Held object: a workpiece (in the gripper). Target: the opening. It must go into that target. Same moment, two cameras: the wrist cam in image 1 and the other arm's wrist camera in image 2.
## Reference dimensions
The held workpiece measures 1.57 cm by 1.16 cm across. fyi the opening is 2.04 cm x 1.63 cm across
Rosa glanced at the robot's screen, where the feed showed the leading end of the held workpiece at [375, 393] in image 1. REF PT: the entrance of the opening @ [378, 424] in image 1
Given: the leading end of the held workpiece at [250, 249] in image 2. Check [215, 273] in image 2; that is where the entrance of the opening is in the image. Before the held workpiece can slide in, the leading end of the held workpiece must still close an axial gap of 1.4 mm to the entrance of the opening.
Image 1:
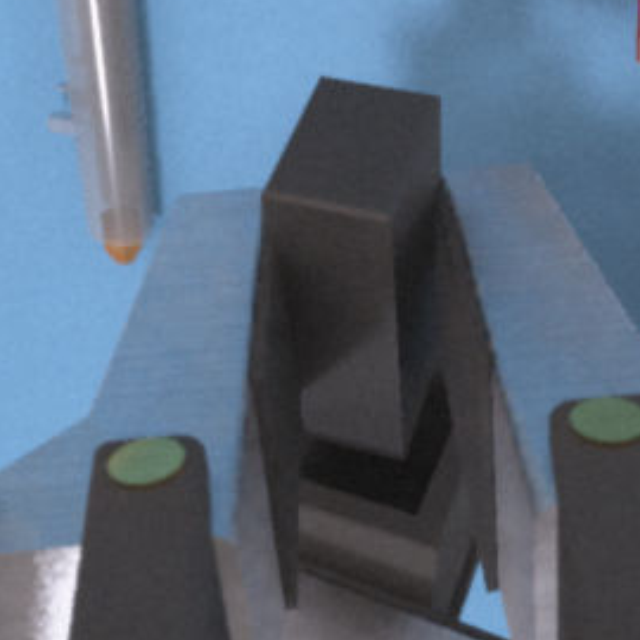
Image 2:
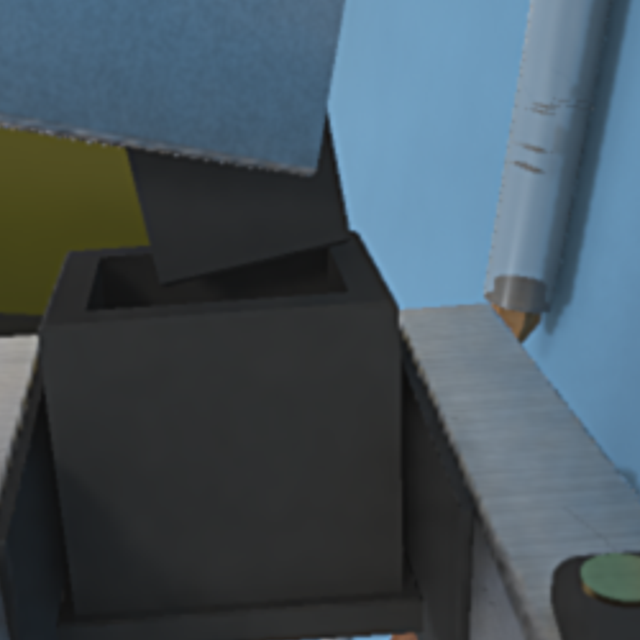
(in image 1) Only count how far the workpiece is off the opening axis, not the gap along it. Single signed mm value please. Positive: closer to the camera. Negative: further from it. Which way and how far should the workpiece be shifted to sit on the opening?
3.4

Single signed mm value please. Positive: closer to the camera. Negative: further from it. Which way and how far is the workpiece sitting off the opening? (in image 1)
-3.4

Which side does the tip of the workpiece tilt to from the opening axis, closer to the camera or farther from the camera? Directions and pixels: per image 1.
Farther

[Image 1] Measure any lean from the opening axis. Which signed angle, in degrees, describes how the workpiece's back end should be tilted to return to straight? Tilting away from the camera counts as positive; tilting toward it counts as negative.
+8°

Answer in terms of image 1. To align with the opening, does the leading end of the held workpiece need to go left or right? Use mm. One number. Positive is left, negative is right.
-0.4

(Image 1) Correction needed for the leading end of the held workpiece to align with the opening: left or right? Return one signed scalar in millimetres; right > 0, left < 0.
0.4

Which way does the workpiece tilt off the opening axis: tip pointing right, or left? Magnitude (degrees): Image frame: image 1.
3° right

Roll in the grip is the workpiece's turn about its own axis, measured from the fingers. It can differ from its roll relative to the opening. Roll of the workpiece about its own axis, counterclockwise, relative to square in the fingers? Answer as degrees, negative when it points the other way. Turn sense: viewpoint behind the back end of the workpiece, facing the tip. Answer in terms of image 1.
-22

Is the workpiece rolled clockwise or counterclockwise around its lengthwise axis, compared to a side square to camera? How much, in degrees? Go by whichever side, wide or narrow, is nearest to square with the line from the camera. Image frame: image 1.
22° clockwise

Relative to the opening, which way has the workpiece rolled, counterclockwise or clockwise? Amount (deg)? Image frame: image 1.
3° counterclockwise
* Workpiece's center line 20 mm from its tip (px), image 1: [366, 288]
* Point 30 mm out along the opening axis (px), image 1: [382, 226]
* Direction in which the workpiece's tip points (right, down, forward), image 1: [0.06, 0.63, 0.78]
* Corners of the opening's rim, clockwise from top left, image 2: [99, 257], [326, 240], [348, 292], [85, 311]
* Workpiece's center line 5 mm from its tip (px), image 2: [237, 191]
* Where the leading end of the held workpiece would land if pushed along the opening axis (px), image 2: [251, 265]
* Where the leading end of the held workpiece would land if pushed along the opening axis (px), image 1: [375, 400]
